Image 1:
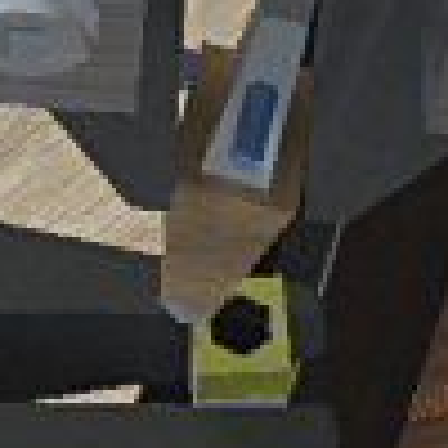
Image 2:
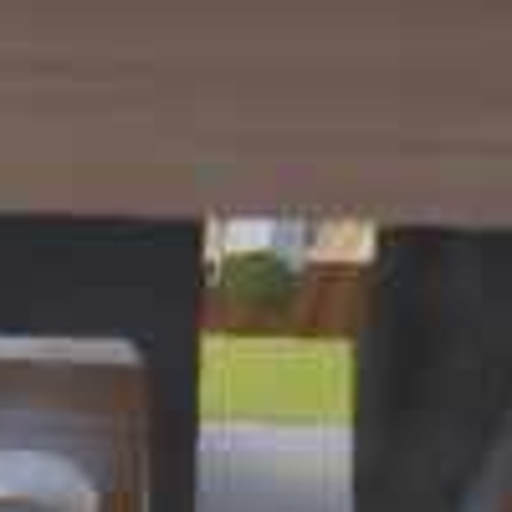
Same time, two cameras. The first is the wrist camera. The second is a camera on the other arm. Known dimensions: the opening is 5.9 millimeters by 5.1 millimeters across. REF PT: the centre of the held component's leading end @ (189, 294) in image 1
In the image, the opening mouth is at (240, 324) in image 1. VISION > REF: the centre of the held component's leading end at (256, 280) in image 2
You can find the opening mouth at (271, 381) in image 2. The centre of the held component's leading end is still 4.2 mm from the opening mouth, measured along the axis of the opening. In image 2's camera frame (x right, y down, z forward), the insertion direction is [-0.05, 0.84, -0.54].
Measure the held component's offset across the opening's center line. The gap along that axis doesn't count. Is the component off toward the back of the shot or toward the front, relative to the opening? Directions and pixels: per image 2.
Toward the front

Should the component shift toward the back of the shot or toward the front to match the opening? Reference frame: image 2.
Toward the back

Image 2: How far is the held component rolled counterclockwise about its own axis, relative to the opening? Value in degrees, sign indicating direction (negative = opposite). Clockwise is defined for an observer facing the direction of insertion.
-17
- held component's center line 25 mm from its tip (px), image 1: (228, 179)
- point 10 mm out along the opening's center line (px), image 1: (243, 276)
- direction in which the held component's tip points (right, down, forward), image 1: [-0.08, 0.42, 0.90]
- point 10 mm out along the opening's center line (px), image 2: (273, 260)
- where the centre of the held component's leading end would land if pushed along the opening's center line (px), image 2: (255, 333)
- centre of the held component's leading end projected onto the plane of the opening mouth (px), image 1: (189, 314)

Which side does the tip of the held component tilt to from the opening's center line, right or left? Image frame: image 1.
left

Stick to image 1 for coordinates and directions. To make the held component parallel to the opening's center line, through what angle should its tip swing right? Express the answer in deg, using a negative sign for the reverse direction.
7
